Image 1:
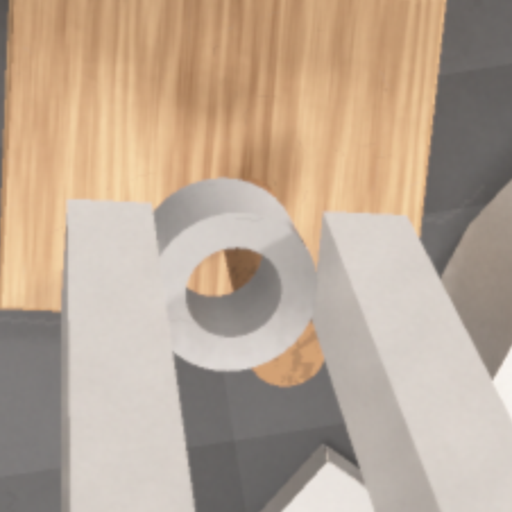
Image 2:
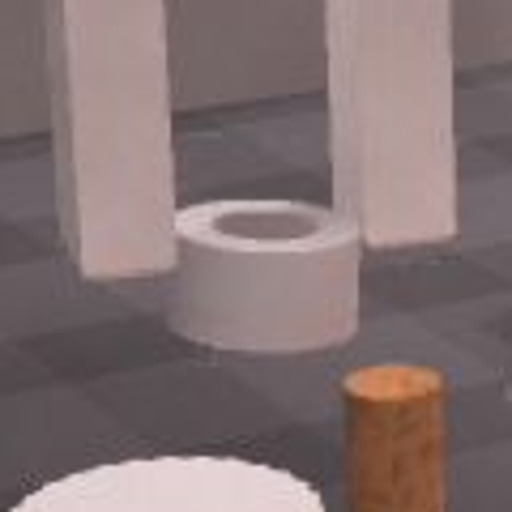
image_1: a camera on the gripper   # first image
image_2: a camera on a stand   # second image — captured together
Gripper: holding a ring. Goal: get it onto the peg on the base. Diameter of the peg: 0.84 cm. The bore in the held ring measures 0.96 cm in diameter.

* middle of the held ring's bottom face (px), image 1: (216, 253)
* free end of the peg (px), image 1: (286, 351)
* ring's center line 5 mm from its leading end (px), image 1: (225, 273)
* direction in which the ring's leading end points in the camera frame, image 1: [-0.10, -0.24, 0.96]
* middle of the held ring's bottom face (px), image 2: (261, 325)
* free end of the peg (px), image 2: (391, 381)
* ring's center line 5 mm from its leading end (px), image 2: (263, 272)
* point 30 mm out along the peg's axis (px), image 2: (380, 50)
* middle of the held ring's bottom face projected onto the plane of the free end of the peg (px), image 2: (263, 349)
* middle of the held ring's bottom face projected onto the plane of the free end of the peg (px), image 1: (214, 244)

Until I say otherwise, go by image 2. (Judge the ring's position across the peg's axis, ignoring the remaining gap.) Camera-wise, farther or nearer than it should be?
Farther

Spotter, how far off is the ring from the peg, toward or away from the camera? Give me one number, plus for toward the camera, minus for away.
-9.7 mm

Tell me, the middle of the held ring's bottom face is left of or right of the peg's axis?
left

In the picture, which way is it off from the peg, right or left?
left

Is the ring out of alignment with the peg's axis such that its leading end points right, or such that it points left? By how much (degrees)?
4° left
